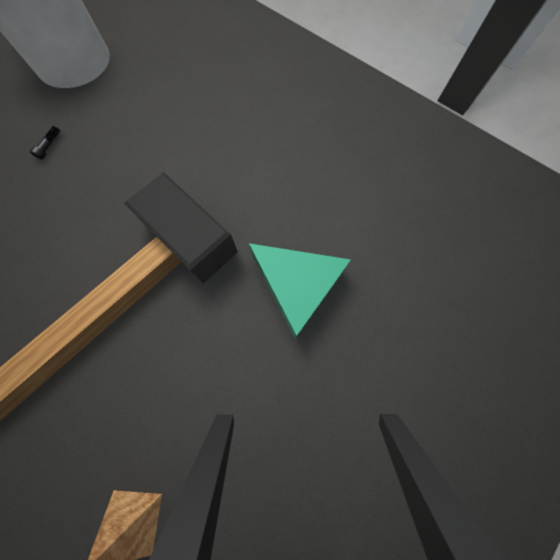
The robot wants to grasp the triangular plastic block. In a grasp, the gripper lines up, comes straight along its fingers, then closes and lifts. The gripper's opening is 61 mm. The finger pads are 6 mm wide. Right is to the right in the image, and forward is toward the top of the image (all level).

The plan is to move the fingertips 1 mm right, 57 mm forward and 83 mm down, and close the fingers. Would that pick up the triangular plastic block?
No.

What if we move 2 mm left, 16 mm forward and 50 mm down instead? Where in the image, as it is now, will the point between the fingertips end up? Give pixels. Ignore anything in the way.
(296, 375)

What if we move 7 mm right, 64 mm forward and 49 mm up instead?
(335, 224)

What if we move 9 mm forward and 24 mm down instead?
(302, 392)

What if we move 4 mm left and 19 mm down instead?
(295, 412)

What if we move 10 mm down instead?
(304, 415)

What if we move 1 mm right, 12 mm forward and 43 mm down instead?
(301, 383)

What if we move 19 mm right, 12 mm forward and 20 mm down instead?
(340, 386)

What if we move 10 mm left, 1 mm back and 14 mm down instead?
(282, 416)
